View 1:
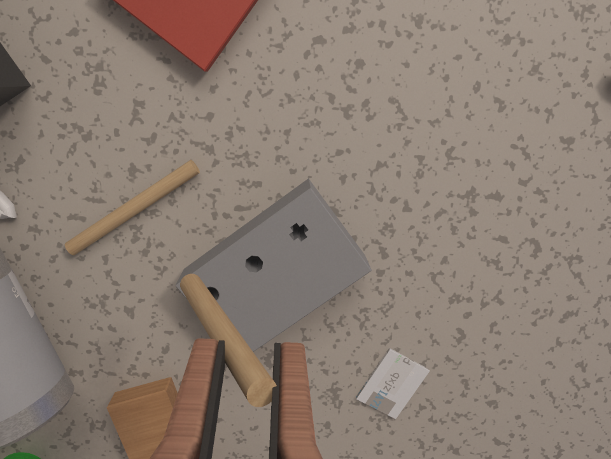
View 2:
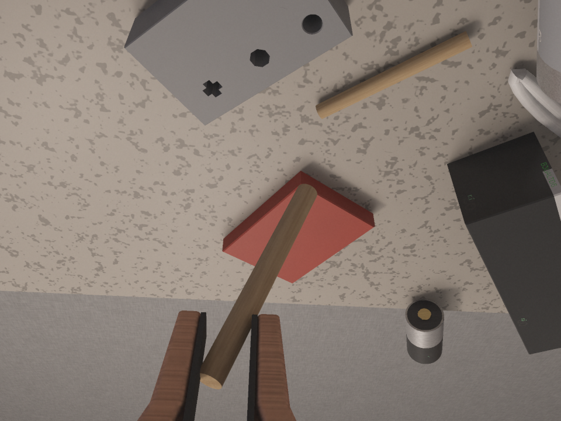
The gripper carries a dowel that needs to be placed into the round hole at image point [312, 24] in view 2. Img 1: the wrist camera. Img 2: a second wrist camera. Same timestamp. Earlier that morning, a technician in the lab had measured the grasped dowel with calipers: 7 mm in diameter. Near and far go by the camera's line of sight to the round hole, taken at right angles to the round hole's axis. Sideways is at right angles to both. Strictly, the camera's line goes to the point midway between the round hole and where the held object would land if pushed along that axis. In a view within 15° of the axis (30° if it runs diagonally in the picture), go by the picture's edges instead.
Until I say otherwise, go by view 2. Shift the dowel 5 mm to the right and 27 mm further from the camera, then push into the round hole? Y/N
No. That move goes the wrong way. Swing the dowel's tail end 21.5° to the right and 2.7° further from the camera, pivoting on its leading end. Move the dowel 5 mm to the right and 27 mm nearer to the camera. Then slide it straight in.
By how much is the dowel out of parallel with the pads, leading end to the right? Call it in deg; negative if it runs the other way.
21.6
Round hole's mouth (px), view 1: [210, 295]
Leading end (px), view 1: [190, 283]
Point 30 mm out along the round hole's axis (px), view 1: [200, 324]
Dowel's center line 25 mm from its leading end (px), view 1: [210, 313]
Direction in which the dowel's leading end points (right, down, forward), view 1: [-0.40, -0.26, 0.88]
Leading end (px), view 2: [307, 191]
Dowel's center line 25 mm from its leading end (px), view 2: [278, 247]
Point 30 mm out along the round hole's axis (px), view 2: [315, 71]
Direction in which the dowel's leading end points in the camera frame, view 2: [0.38, -0.69, 0.62]
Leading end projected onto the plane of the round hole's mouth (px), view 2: [303, 87]
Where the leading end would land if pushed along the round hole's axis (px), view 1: [212, 235]
